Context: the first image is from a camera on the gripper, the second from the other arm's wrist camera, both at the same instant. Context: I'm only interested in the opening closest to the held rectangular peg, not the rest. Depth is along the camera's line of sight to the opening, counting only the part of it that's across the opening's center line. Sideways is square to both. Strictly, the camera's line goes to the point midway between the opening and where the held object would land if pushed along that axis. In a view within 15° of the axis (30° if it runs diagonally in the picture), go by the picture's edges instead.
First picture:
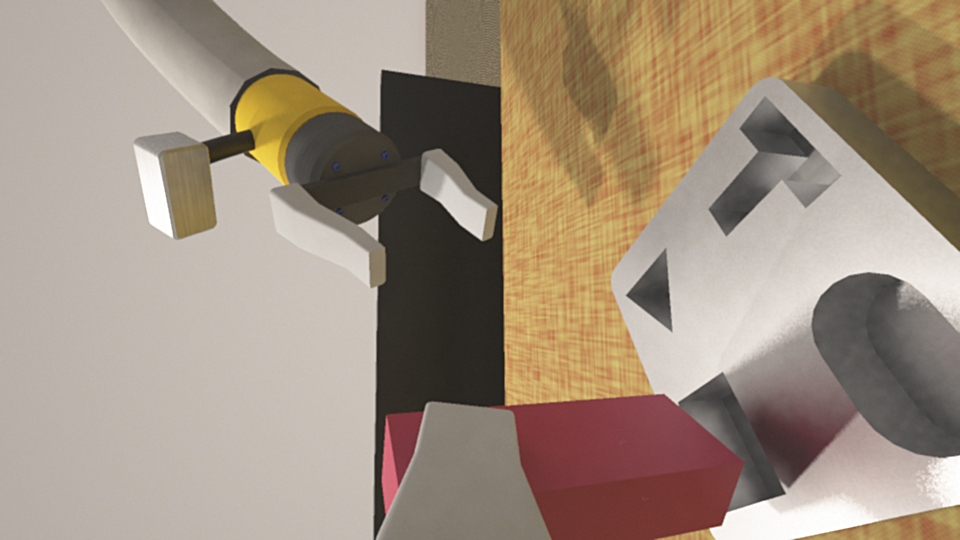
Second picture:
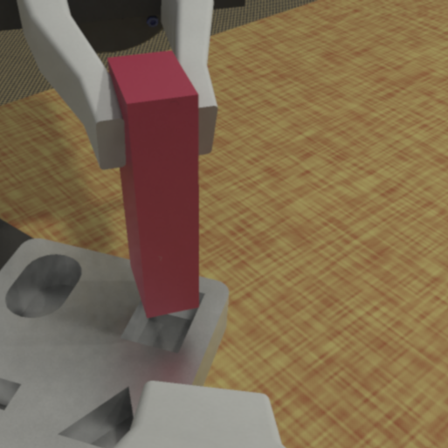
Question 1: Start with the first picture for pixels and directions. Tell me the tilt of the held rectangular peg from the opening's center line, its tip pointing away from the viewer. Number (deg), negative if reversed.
2
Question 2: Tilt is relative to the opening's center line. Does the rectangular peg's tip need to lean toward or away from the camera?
It needs to lean toward the camera.
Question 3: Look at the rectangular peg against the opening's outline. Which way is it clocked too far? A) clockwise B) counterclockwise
B
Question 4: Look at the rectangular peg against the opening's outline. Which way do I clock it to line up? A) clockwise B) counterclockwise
A
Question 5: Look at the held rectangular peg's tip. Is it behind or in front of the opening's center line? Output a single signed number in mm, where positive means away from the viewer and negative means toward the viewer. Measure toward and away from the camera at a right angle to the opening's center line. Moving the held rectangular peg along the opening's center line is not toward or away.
-1.4
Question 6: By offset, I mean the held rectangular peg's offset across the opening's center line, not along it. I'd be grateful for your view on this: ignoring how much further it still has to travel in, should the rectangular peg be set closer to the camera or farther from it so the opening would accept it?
farther
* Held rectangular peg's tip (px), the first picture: (690, 454)
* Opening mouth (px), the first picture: (724, 441)
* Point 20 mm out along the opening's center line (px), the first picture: (674, 447)
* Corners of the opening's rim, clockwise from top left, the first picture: (677, 402), (722, 371), (786, 494), (725, 513)
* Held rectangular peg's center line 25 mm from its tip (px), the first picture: (623, 463)
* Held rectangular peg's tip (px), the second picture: (163, 285)
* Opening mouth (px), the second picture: (164, 315)
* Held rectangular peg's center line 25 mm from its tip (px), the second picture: (160, 241)
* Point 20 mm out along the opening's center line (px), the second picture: (162, 283)
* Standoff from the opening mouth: 15.5 mm
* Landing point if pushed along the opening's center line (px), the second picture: (164, 310)
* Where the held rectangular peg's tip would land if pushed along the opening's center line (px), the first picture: (729, 449)
